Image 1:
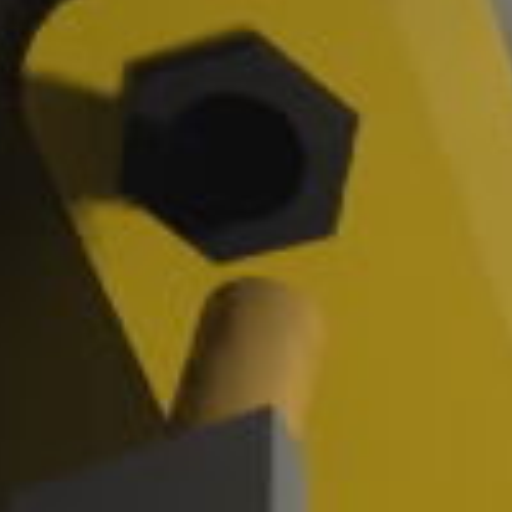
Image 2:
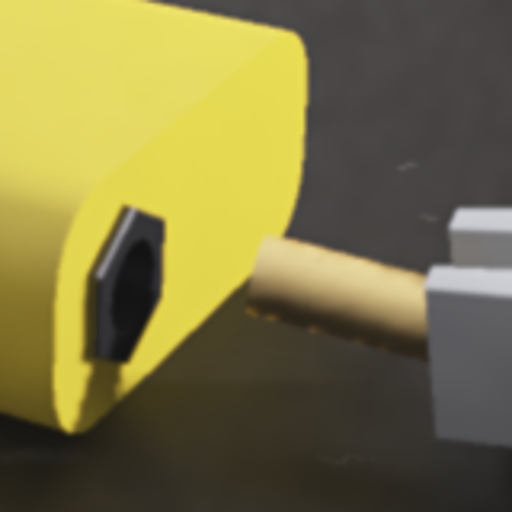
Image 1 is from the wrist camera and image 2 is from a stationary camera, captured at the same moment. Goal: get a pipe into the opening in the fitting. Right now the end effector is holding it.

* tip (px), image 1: (262, 323)
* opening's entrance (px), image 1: (234, 159)
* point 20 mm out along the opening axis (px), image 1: (194, 268)
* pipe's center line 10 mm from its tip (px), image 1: (240, 402)
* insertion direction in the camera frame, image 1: [0.18, -0.55, 0.82]
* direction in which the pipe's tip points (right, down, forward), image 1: [0.21, -0.70, 0.69]
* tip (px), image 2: (258, 273)
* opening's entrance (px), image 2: (133, 287)
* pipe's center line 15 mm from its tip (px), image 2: (363, 302)
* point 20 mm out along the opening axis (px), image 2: (265, 322)
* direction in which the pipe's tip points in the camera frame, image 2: [-0.93, -0.22, 0.30]
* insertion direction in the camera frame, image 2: [-0.86, -0.17, 0.48]
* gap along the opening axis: 14.5 mm
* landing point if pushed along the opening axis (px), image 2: (163, 249)
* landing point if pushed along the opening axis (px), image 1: (286, 242)
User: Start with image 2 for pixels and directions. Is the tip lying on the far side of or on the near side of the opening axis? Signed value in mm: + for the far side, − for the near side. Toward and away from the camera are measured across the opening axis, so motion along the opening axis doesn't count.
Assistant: +7.8
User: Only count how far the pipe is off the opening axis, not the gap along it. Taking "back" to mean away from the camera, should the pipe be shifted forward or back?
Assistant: forward
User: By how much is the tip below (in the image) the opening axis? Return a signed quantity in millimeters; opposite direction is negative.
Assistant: -6.2
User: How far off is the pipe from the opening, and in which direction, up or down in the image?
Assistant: 6.2 mm up
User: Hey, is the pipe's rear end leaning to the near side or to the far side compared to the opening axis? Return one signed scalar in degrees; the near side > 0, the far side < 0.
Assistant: -11.2
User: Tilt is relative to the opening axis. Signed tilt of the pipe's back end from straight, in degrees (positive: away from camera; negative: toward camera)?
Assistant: +11.2°
